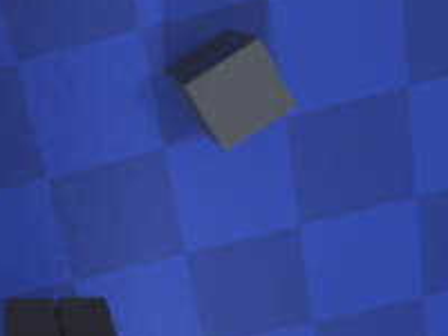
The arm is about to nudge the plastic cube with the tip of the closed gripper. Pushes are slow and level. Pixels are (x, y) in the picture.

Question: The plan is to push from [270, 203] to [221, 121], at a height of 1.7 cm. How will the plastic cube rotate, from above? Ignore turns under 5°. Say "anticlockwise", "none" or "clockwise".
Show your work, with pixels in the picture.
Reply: In the picture, it goes mostly up.
The center of mass is at [226, 87]. Projected to the push's height, it's at [233, 91].
The push's line passes left of the center of mass.
Pushing up, left of the center of mass, turns it clockwise.
Answer: clockwise
